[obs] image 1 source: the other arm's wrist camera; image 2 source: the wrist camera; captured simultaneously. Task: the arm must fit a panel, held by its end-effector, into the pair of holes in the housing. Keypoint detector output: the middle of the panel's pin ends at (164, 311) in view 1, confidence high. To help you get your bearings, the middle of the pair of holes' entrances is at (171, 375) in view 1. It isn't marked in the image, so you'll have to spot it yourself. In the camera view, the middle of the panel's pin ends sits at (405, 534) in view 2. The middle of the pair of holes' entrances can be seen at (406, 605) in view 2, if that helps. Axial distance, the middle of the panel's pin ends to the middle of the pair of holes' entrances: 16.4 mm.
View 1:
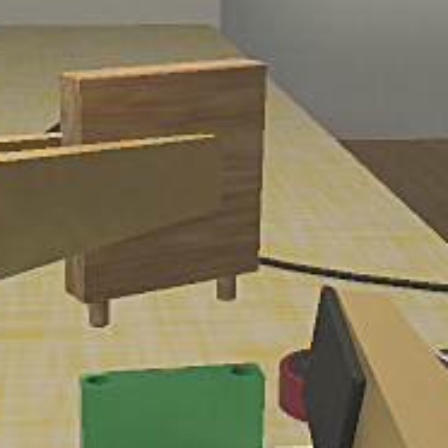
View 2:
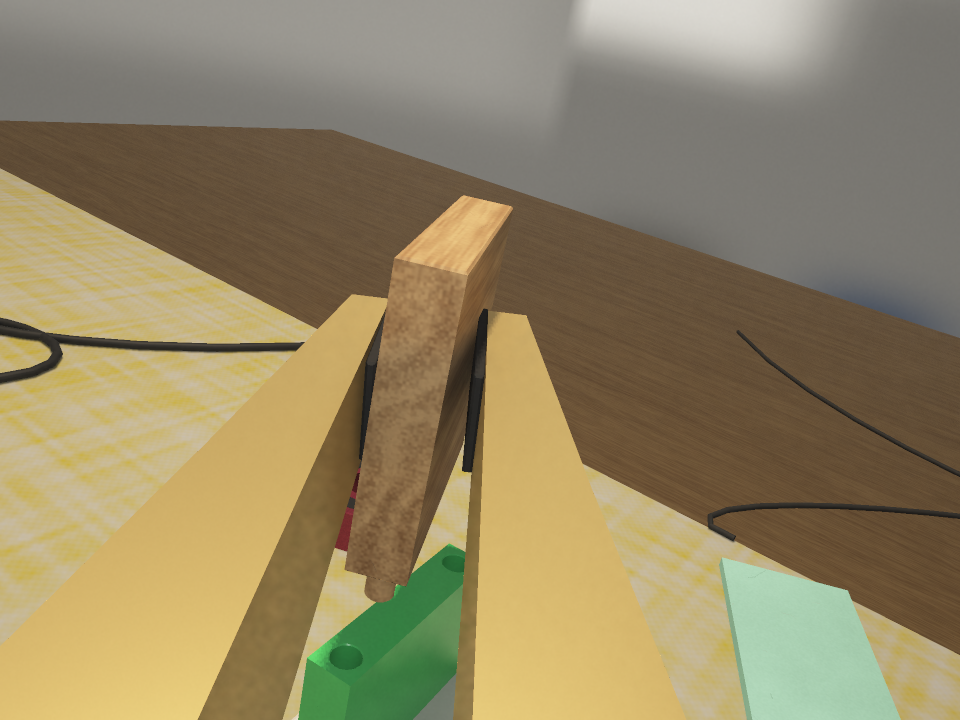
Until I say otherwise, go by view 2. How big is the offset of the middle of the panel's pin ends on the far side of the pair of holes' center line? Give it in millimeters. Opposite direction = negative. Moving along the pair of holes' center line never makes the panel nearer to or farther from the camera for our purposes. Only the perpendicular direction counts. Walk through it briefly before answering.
View 2: leading end at (405, 534), pair of holes at (406, 605)
View 1: leading end at (164, 311), pair of holes at (171, 375)
Let g be the gap along the axis, d the offset away from view 2's camera, and s the offset to the right in view 2
s ≈ -2.8 mm
In view 2 it looks 12.6 mm out along the axis: 0.77 g + 0.64 d + 0.01 s = 12.6
In view 1 it looks -1.9 mm across the axis (right is positive): 0.78 d + 0.63 s = -1.9
Solving: g = 16.5 mm, d = -0.2 mm
Final answer: -0.2
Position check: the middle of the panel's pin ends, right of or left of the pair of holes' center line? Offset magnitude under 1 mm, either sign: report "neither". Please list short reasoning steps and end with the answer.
Leading end at (405, 534), pair of holes at (406, 605)
Gap along the axis ≈ 16.4 mm
Pushed straight in, it lands at (392, 603)
Its miss has a component of 14.2 px left
Scale that way ≈ 5.09 px/mm
Offset = 14.2 / 5.09 = 2.8 mm
Final answer: Left
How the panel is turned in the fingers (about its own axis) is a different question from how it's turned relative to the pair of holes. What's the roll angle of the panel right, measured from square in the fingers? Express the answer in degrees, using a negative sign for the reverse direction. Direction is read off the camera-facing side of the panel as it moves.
-8
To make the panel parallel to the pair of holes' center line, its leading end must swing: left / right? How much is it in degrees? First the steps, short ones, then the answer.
Leading end at (405, 534)
50 mm back along its center line: (453, 284)
If it were straight, that would be at (453, 284)
The difference has a component of 0.0 px left
At about 6.06 px/mm, that's 0.0 / 6.06 = 0.0 mm
Its back end leans asin(0.0 / 50) = 0° that way
Final answer: 0°
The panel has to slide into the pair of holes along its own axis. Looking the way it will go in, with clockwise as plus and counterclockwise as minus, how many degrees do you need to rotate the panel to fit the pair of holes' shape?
+21°
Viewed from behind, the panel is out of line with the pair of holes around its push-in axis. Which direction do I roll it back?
Clockwise
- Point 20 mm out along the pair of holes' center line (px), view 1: (172, 301)
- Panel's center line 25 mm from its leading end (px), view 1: (165, 214)
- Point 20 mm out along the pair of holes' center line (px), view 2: (423, 520)
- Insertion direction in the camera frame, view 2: [-0.19, 0.90, 0.38]
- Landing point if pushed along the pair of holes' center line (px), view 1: (164, 371)
